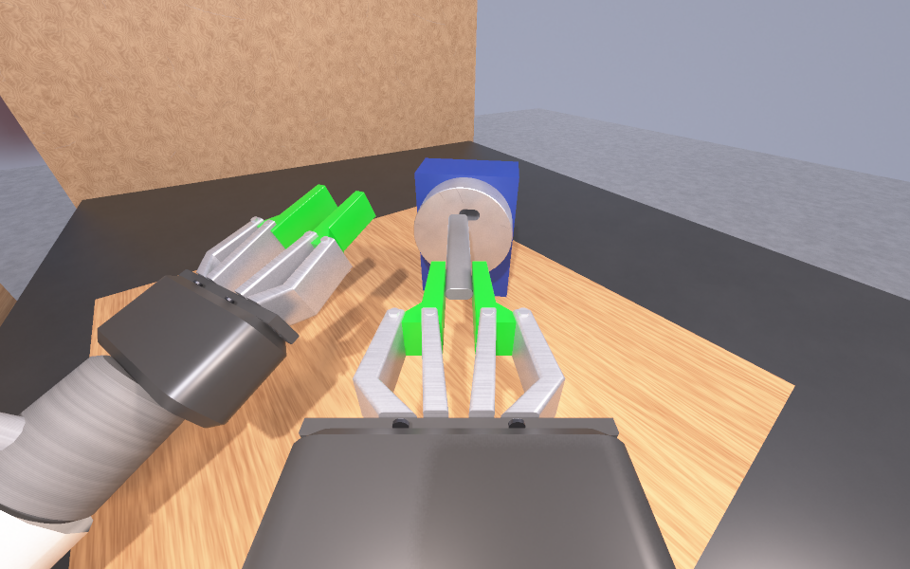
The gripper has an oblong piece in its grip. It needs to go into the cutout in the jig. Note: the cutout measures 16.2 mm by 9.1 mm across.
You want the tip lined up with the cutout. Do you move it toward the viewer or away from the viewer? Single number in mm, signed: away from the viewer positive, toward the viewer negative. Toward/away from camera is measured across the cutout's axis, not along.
3
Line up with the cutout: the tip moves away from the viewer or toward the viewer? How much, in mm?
3 mm away
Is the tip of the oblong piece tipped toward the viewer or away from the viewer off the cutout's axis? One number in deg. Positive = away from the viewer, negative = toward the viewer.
3
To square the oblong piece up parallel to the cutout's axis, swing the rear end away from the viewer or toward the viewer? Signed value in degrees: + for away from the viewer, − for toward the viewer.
3
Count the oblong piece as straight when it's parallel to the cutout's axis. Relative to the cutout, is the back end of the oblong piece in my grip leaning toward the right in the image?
Yes
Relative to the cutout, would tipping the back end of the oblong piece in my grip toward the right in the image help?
No
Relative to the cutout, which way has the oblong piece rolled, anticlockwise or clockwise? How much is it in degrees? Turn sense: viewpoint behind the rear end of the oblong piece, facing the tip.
0°
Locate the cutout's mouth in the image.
(469,214)
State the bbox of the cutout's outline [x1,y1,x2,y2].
[459, 209, 479, 220]
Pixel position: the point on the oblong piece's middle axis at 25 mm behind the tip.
(458,233)
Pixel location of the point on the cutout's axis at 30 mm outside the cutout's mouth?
(465,232)
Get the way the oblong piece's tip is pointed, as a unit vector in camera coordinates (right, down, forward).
[-0.01, -0.56, 0.83]
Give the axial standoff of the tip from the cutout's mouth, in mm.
17
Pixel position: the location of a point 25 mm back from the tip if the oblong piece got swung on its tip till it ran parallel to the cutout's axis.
(453,234)
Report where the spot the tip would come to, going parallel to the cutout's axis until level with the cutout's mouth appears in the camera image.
(461,209)
